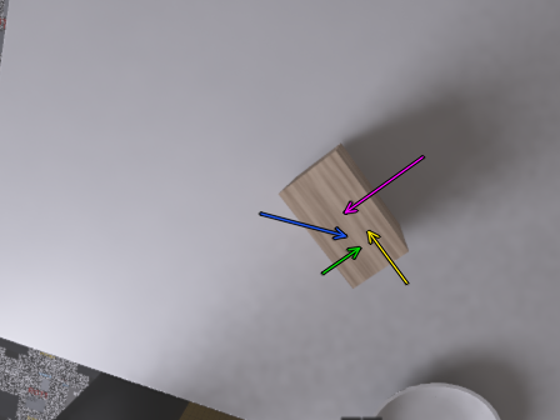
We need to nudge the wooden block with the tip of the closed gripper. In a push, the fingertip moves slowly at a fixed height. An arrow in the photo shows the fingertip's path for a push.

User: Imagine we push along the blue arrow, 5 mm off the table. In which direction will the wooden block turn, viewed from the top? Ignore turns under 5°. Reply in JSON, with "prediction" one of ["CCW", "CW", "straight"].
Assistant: {"prediction": "CCW"}
